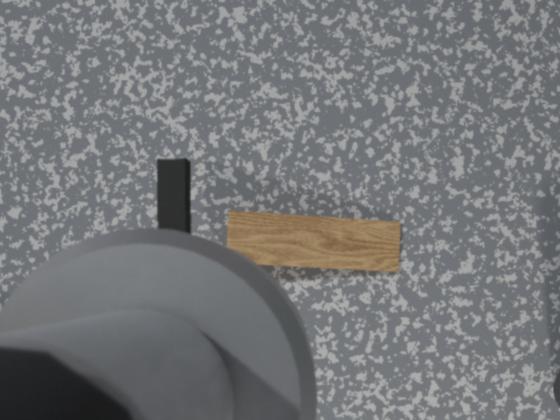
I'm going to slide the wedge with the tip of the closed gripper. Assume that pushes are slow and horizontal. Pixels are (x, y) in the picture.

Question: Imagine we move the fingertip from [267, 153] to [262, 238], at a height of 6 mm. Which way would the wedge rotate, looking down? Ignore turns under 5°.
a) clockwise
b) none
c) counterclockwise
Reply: c
